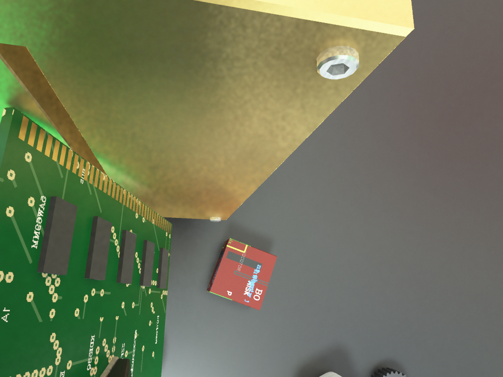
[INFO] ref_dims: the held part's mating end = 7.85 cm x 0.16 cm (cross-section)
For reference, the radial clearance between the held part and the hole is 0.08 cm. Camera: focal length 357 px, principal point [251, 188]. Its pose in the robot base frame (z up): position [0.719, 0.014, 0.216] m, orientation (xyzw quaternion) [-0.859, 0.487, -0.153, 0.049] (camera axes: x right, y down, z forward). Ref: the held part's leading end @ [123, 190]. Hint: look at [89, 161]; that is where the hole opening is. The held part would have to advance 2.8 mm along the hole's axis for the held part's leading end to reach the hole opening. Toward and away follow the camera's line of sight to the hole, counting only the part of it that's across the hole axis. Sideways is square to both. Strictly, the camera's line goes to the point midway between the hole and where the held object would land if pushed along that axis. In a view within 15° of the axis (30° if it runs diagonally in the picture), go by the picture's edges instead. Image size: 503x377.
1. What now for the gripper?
Swing the held part's tail end 4° further from the camera, pivoting on its leading end. Twist it 17° clockwise, as seen from its tail end. Move the held part 0.78 cm to the left and 1.16 cm nearer to the camera. Then slide it straight in.

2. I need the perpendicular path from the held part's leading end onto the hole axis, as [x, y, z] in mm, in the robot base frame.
[-2.7, 4.9, 12.8]

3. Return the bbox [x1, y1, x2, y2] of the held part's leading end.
[12, 112, 171, 222]

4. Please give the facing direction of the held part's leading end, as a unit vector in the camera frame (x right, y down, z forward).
[0.00, -0.95, 0.31]

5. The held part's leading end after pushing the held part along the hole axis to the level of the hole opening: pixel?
[125, 179]
